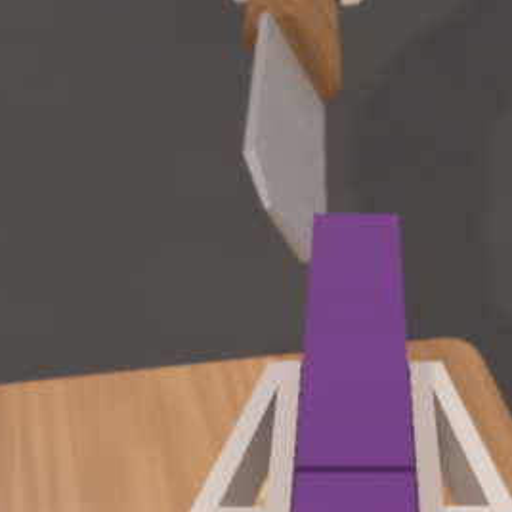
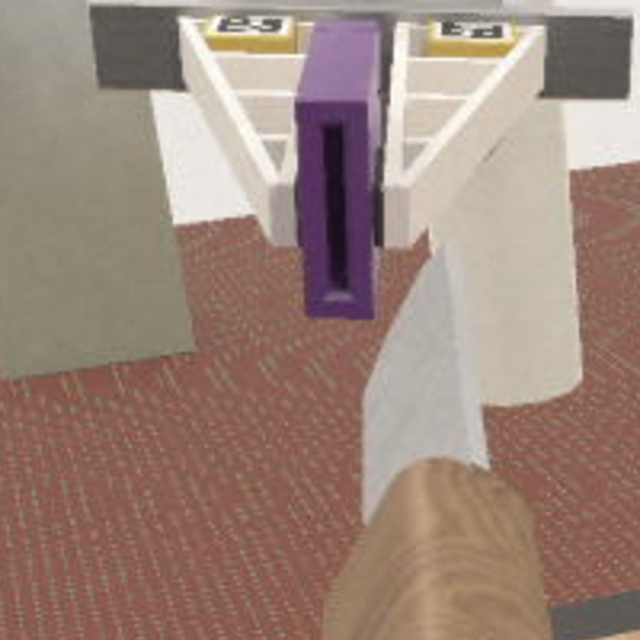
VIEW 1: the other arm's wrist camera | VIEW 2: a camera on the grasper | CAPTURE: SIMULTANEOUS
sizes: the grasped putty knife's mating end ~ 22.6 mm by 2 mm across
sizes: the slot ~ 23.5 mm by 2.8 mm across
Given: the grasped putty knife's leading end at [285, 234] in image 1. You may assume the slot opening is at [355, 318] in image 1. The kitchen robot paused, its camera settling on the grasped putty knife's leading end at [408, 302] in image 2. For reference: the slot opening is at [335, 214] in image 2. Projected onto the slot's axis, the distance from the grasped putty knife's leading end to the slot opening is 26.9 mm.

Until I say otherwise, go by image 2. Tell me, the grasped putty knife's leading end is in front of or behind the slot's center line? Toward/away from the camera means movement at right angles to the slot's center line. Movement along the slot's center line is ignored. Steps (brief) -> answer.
Image 2: tip at [408, 302], slot at [335, 214]
Image 1: tip at [285, 234], slot at [355, 318]
Let g be the gap along the axis, d the offset away from image 2's camera, and s the offset to the right in image 2
s ≈ 10.9 mm
In image 2 it looks 9.0 mm out along the axis: 0.29 g + 0.95 d - 0.07 s = 9.0
In image 1 it looks 12.8 mm out along the axis: 0.57 g - 0.81 d - 0.1 s = 12.8
Solving: g = 27.2 mm, d = 2.0 mm
So: behind
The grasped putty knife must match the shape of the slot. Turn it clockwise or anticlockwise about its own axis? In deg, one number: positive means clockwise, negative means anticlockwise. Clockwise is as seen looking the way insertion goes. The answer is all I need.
-28
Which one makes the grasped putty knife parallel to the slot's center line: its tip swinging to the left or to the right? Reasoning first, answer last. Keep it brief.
Tip at [408, 302]
50 mm back along its center line: [419, 466]
If it were straight, that would be at [402, 463]
The difference has a component of 17.3 px to the right
At about 9.31 px/mm, that's 17.3 / 9.31 = 1.9 mm
Its rear end leans asin(1.9 / 50) = 2° that way, so its tip points to the left
So: right
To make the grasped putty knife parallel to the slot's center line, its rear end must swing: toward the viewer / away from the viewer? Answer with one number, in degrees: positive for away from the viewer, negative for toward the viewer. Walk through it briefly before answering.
Tip at [408, 302]
50 mm back along its center line: [419, 466]
If it were straight, that would be at [402, 463]
The difference has a component of 0.7 px away from the viewer
At about 8.57 px/mm, that's 0.7 / 8.57 = 0.1 mm
Its rear end leans asin(0.1 / 50) = 0° that way
So: 0
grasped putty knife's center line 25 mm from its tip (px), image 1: [288, 160]
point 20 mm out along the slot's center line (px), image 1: [355, 239]
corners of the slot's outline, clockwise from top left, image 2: [321, 128], [342, 128], [348, 295], [328, 294]
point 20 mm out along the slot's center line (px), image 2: [328, 259]
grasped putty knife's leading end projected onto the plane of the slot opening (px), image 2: [410, 237]
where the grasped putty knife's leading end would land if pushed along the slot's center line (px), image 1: [273, 338]
